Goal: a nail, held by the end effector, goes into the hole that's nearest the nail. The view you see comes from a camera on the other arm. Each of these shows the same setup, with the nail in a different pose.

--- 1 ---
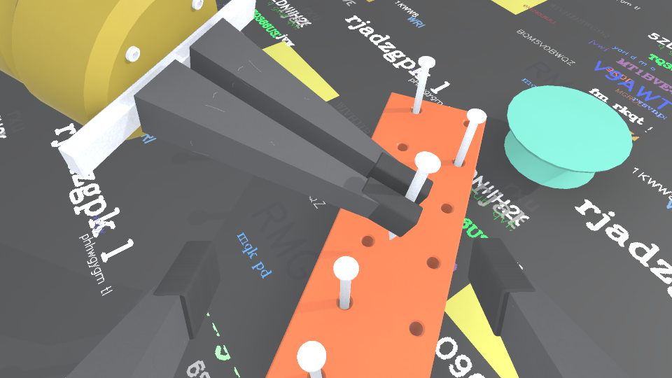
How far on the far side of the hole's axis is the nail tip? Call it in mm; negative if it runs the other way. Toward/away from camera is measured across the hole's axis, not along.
-2
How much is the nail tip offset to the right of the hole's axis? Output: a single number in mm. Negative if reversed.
10
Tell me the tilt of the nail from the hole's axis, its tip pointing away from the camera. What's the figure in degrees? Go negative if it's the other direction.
-4

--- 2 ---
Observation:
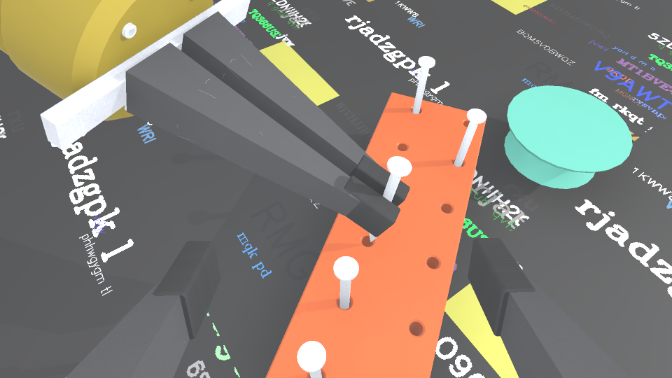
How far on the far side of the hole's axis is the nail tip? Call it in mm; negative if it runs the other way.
-1
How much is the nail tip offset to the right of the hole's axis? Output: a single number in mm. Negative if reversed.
2
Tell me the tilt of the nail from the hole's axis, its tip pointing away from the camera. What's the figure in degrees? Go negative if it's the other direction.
-5

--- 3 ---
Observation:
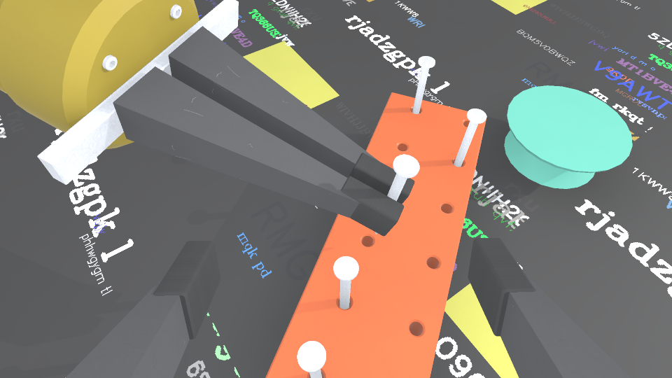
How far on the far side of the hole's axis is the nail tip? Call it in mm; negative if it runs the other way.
-1
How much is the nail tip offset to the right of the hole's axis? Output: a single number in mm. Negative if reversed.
3
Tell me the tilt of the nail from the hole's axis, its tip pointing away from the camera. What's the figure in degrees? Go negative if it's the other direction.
2

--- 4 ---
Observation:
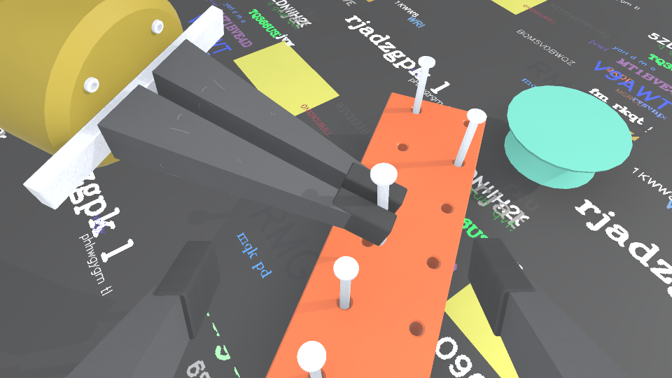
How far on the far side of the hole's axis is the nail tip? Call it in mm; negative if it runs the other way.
-5
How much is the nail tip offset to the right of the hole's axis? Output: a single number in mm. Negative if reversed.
6
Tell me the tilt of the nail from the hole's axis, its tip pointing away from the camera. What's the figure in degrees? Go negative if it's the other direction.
1

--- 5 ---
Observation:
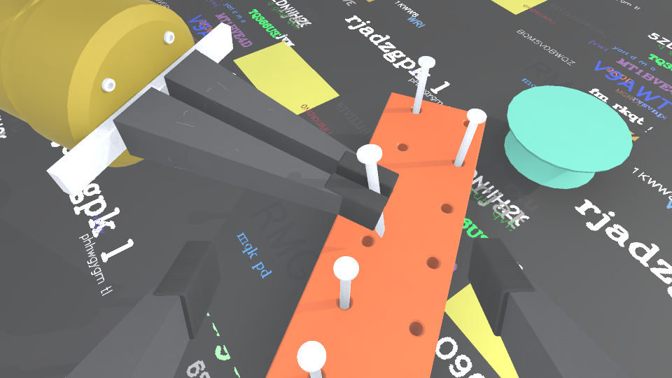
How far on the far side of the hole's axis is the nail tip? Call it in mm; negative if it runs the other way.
-1
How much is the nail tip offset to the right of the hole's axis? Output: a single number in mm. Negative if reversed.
6
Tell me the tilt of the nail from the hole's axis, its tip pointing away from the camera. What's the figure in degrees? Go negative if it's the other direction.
-4

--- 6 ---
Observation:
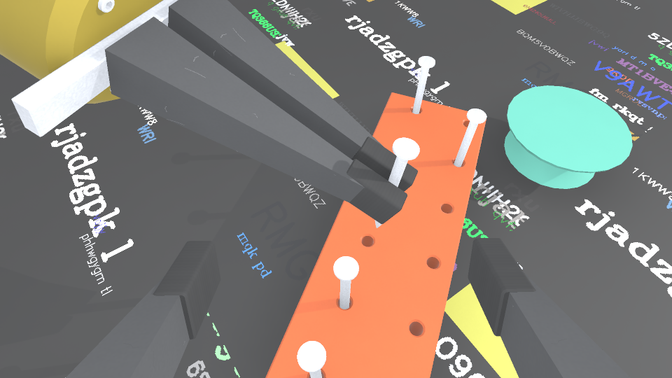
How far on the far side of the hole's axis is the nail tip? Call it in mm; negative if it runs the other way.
-1
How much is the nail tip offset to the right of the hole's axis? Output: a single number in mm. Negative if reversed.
3
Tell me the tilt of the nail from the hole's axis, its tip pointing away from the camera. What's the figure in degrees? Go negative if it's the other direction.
-1

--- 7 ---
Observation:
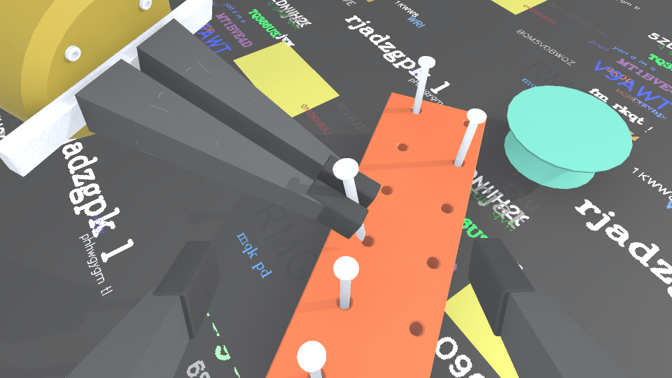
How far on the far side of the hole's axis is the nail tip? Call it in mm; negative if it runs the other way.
-3
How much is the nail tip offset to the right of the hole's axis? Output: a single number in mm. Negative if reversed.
-2

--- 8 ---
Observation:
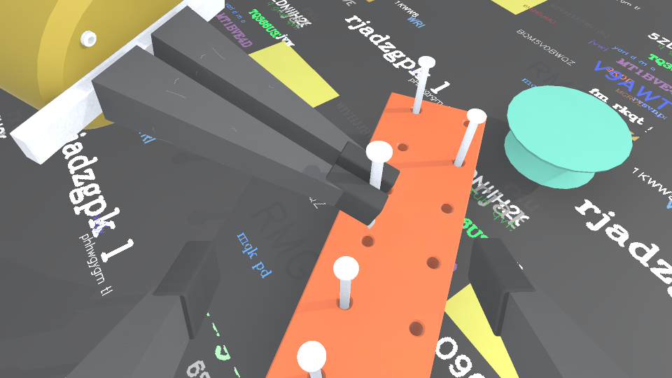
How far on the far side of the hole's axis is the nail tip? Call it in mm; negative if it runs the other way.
0
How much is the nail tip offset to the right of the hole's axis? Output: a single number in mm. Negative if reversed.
0
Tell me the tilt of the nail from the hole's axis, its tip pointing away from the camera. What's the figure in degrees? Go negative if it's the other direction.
0
